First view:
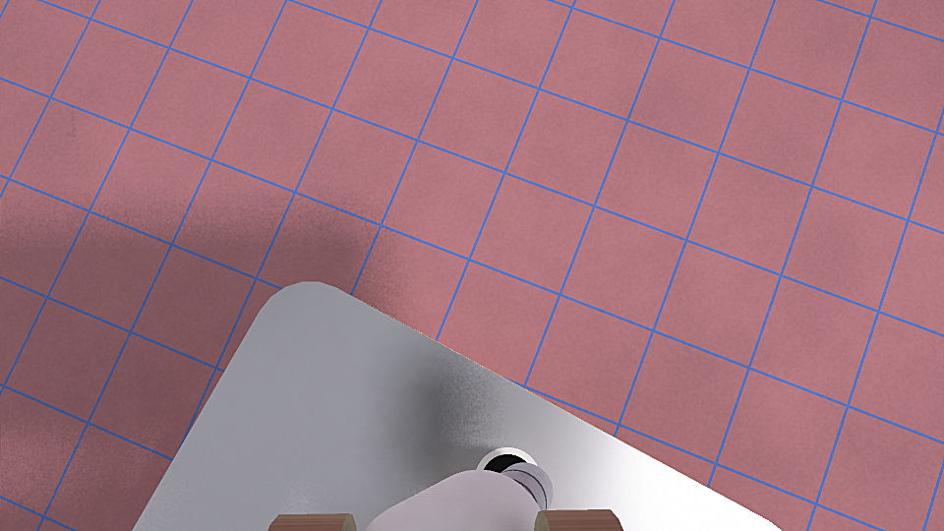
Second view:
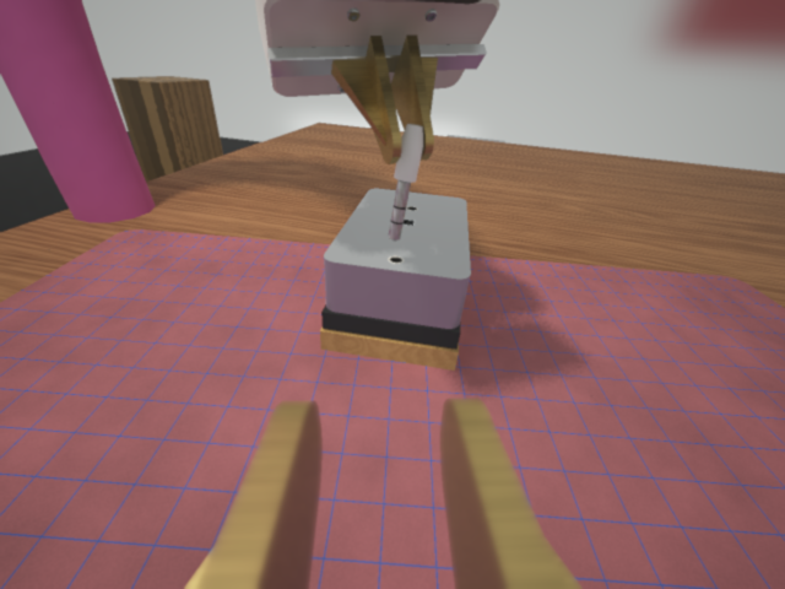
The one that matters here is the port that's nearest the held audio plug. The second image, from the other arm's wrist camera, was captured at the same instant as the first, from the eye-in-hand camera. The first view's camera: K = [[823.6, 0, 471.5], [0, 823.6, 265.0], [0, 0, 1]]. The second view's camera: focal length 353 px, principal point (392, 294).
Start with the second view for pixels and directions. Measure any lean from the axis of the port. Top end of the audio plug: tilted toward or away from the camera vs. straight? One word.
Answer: away

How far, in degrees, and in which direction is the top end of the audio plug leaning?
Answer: 6° to the right

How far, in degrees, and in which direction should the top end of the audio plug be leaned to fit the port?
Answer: 6° to the left

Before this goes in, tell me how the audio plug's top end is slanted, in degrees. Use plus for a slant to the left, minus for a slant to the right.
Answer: -6°

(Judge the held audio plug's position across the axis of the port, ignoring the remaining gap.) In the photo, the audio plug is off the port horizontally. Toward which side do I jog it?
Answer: The right side

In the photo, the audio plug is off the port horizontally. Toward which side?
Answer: The left side

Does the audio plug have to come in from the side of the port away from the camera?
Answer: No

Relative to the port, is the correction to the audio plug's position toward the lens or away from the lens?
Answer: Away from the lens

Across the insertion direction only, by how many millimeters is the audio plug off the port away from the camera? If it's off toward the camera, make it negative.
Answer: -0.7 mm
